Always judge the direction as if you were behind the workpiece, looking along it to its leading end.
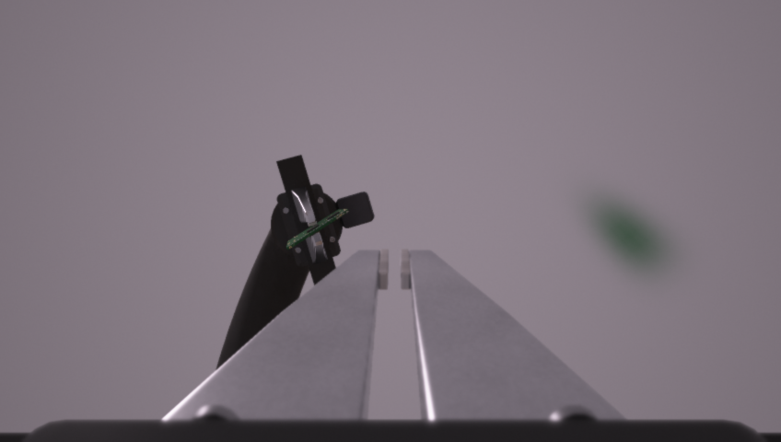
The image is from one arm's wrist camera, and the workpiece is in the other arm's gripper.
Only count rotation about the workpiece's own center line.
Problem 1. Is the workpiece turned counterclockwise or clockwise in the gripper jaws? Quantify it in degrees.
15° clockwise
